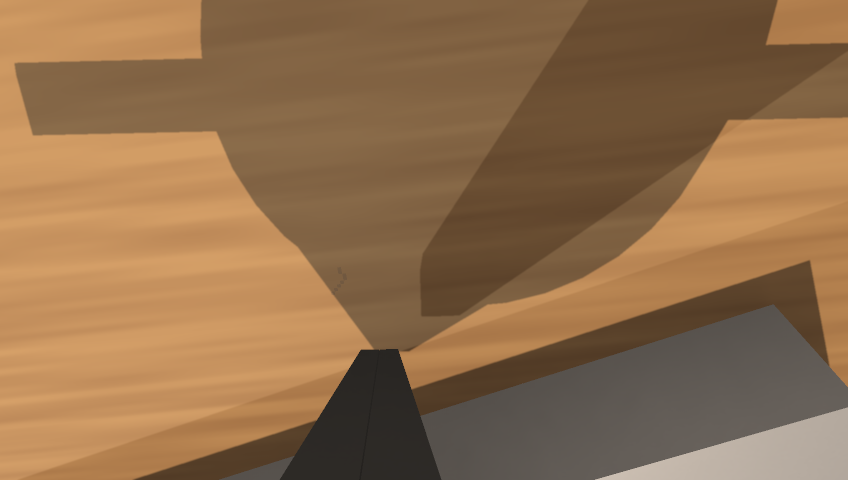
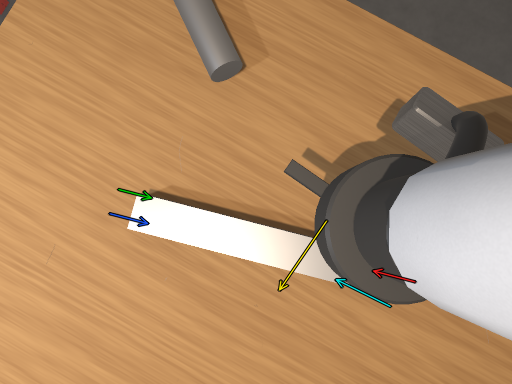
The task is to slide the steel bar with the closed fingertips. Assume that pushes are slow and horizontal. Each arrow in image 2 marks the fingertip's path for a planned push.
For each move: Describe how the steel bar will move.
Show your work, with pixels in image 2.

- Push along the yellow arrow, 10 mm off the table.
Center of mass: (262, 243)
Path: (326, 220) to (279, 289)
Looking along the push, its line passes 39 mm left of the center of mass.
Pushing on the left turns it clockwise.
Answer: It slides, and turns clockwise by about 30° (seen from above).
